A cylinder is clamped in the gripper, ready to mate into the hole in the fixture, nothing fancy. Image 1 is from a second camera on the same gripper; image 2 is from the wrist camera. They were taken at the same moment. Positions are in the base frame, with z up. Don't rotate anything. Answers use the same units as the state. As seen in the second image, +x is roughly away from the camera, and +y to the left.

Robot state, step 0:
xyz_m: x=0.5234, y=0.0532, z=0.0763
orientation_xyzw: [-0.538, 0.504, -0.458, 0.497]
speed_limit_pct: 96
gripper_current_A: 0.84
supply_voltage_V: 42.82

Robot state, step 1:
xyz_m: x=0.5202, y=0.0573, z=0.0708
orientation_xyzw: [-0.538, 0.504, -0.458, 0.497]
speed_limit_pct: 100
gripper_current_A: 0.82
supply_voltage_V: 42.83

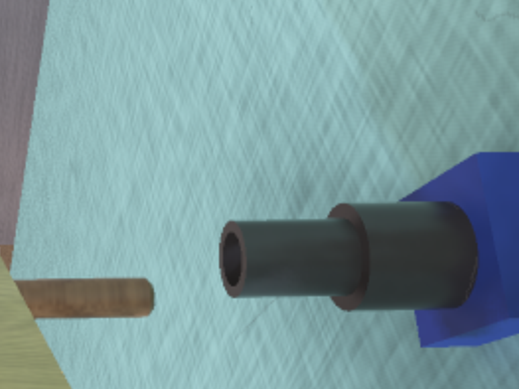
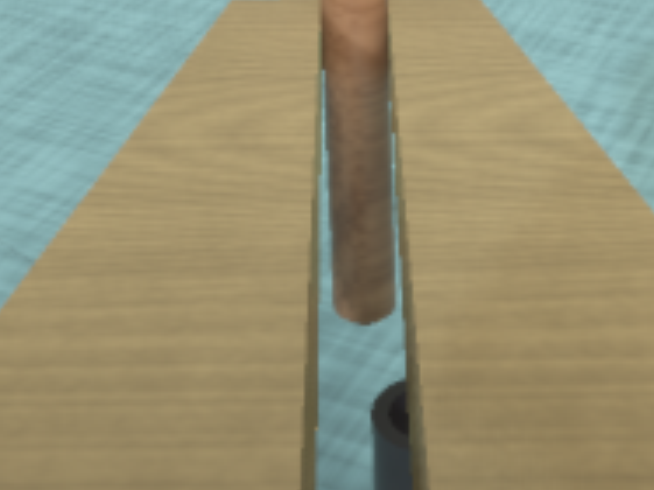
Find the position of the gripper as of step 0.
x=0.5234, y=0.0532, z=0.0763
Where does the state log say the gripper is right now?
x=0.5202, y=0.0573, z=0.0708
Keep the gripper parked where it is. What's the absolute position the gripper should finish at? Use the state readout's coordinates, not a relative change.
x=0.5202, y=0.0573, z=0.0708
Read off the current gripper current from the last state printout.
0.82 A
